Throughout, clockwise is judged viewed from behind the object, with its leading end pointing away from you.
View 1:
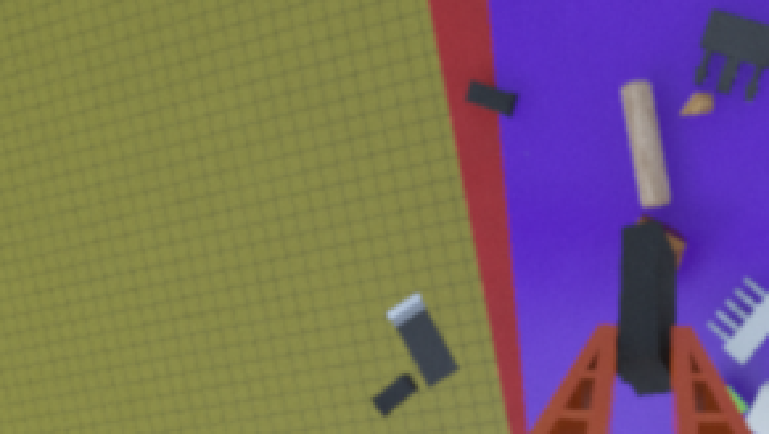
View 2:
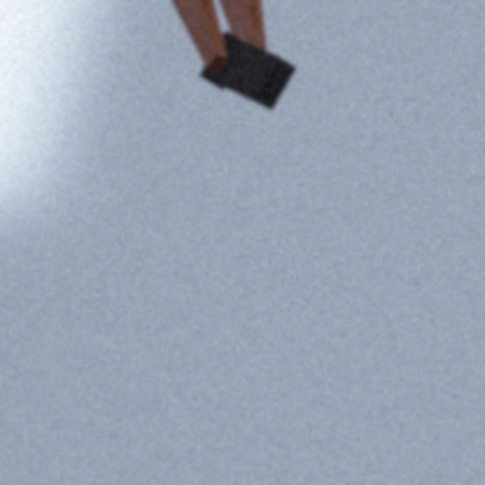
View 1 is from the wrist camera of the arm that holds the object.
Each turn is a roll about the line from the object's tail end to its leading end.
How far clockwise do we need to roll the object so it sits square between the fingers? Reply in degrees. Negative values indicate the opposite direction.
+18
